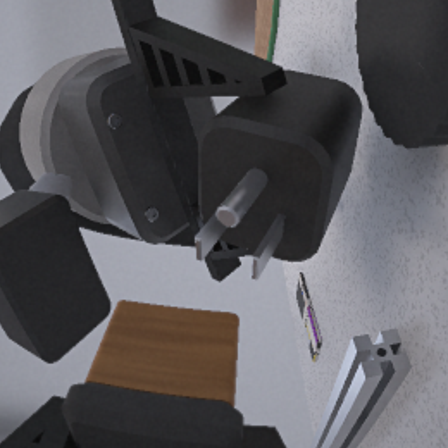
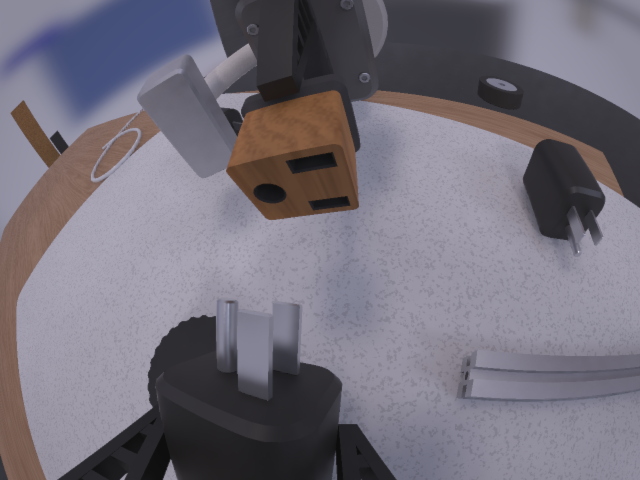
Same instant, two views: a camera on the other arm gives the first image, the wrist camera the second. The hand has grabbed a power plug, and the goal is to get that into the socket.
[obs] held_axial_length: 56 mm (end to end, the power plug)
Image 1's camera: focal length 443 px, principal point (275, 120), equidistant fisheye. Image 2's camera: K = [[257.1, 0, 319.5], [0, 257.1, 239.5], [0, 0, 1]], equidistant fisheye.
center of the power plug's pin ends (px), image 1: (225, 241)
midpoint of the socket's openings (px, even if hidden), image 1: (179, 353)
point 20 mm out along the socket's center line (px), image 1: (195, 282)
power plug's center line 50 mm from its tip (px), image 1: (300, 136)
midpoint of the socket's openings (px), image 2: (296, 189)
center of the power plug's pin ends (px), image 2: (250, 303)
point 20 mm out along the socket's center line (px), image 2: (287, 288)
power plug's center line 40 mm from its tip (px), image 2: (254, 457)
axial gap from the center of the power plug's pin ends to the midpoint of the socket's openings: 21.1 mm
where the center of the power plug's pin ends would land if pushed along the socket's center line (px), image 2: (263, 212)
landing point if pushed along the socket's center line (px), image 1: (214, 313)
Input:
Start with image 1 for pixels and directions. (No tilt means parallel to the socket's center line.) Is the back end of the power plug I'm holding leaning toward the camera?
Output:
Yes.
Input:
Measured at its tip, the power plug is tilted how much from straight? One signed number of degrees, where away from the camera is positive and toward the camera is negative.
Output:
+10°
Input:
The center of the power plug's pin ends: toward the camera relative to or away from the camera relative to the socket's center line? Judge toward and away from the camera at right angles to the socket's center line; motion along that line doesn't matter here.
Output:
toward
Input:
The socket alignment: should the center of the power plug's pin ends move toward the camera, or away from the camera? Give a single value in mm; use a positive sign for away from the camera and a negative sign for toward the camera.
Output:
11.2
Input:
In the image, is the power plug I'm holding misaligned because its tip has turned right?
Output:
No
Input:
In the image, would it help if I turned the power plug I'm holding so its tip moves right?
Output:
Yes
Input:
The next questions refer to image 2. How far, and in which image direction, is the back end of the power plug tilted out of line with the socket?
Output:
3° to the right
